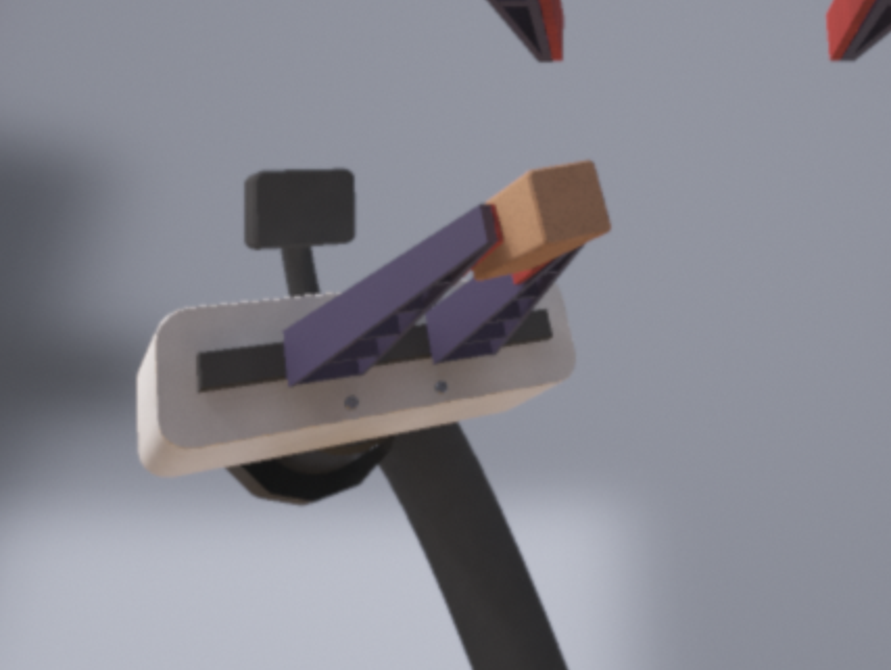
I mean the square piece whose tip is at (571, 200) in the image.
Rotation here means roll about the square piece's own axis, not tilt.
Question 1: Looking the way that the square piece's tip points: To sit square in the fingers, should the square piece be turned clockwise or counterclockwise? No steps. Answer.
counterclockwise
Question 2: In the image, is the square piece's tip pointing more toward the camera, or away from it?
toward
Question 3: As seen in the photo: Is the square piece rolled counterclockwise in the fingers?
yes
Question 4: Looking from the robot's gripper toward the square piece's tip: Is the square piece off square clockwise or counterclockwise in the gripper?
clockwise
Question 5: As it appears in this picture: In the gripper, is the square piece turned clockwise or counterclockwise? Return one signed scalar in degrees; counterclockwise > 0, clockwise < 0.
+6
